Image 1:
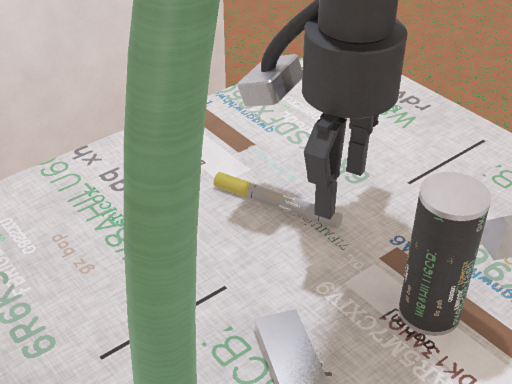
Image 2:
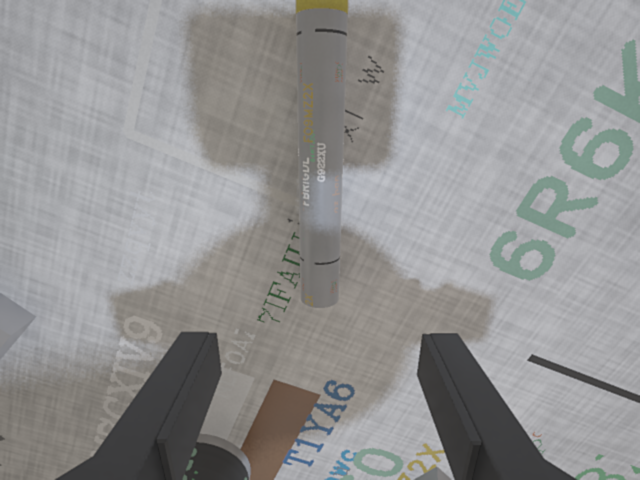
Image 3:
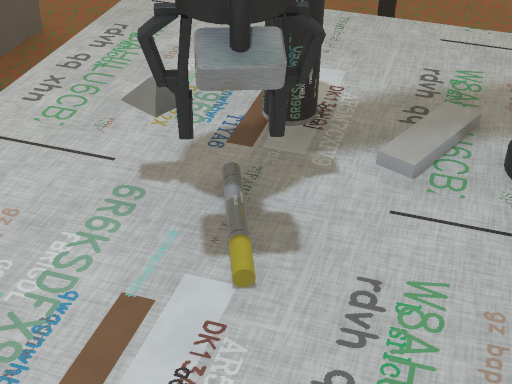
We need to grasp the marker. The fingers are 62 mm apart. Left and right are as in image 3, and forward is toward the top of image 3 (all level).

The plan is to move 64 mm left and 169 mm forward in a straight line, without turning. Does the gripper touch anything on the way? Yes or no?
Yes
